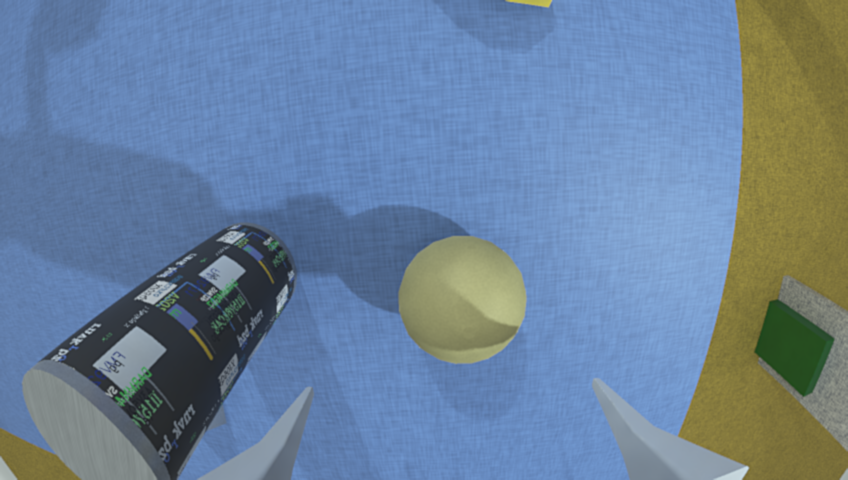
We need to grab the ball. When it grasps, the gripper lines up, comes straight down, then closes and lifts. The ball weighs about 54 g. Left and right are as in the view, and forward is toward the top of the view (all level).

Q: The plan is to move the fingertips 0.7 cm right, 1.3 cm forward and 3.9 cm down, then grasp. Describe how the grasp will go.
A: It's held firmly, and lifts cleanly.

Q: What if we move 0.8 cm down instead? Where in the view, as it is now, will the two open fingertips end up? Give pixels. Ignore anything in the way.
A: (318, 377) and (585, 369)

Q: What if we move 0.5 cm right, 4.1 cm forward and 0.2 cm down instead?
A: (312, 285) and (624, 278)

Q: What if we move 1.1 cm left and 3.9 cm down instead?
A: (311, 333) and (539, 330)

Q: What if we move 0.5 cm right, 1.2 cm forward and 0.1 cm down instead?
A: (322, 363) and (611, 353)
